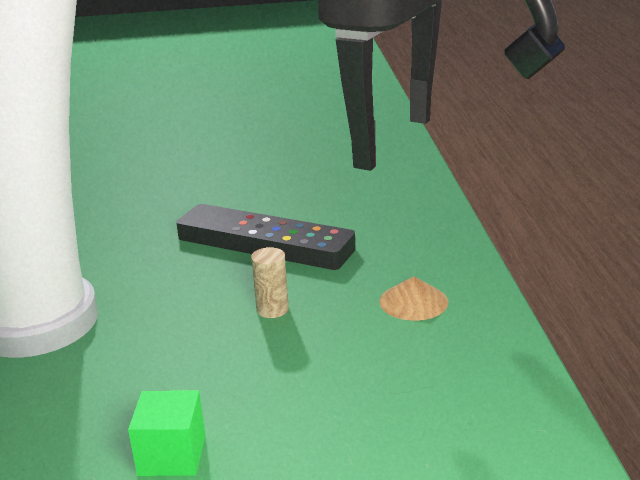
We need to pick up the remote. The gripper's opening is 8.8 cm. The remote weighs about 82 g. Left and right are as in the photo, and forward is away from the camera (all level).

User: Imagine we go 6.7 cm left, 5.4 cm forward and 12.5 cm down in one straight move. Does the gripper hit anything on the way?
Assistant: Yes
